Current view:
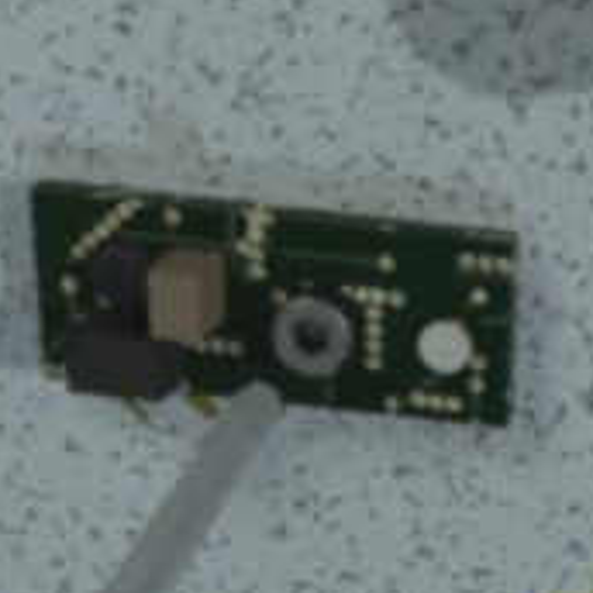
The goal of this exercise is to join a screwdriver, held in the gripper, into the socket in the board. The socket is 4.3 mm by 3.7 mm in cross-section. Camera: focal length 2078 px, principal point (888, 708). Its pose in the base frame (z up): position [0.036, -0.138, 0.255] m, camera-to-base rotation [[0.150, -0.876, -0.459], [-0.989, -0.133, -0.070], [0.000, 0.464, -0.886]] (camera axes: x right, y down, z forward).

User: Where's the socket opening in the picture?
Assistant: (310, 338)
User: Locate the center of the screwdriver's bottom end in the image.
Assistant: (259, 402)
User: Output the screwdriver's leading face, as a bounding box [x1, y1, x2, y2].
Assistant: [238, 381, 280, 422]
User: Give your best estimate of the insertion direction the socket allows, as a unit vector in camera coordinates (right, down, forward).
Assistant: [0.00, -0.46, 0.89]
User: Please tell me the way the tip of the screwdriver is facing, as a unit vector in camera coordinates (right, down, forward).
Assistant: [-0.10, -0.41, 0.91]
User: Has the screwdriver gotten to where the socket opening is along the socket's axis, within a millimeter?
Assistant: No
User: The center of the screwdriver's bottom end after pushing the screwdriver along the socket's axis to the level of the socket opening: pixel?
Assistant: (324, 321)
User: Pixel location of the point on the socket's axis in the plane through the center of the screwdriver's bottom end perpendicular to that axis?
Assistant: (244, 419)
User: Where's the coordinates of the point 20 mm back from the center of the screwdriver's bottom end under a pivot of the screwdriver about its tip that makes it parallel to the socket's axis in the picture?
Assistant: (193, 484)
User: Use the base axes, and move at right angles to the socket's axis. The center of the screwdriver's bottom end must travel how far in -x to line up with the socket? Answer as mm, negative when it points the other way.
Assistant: 1.9
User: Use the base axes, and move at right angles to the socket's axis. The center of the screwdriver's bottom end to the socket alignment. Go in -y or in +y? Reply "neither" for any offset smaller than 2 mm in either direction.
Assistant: neither
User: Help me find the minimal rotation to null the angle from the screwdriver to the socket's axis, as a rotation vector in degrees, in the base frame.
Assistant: [-5, -4, 0]
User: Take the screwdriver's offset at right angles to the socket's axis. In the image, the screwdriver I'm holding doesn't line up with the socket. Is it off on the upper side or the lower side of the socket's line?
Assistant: upper
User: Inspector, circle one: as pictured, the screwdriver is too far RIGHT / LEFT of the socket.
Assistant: Right
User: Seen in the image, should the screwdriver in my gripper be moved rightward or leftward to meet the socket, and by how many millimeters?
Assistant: Leftward, 1.6 mm
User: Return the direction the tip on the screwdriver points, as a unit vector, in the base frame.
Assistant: [-0.07, 0.09, -0.99]
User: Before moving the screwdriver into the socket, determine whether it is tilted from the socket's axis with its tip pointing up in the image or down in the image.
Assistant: Down
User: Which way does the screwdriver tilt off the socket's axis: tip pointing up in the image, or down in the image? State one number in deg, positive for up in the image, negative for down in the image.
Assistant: -3
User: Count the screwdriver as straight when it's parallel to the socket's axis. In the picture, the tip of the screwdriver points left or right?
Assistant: left
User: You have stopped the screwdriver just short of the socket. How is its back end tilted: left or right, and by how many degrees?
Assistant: Right, 6°
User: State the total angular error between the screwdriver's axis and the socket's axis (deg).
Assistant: 7
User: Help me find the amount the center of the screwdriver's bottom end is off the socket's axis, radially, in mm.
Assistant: 2.3
